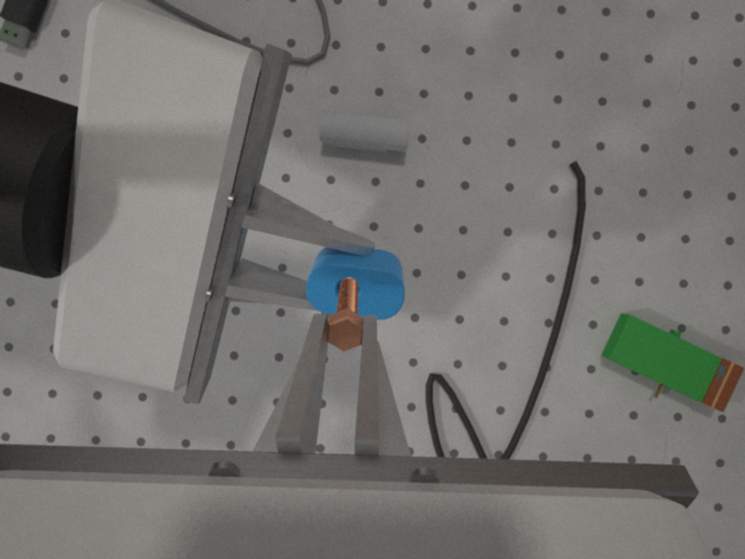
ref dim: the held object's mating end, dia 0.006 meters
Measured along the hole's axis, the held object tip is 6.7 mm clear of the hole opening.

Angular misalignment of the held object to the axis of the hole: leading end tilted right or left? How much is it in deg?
Left, 2 degrees
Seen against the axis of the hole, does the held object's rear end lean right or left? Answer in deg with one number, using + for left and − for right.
-2
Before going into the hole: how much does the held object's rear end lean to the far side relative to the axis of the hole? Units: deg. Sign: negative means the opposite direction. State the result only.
1
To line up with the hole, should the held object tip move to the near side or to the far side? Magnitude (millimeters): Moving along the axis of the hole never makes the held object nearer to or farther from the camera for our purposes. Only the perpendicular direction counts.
Far side, 4.8 mm
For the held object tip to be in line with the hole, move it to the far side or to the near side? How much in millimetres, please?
Far side, 4.8 mm
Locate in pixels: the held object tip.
(349, 285)
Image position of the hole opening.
(348, 290)
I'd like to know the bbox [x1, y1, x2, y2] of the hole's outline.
[337, 280, 359, 300]
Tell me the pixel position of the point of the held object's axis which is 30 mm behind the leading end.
(345, 333)
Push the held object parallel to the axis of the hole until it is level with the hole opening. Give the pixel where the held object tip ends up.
(350, 277)
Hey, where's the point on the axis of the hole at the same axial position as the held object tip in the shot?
(346, 299)
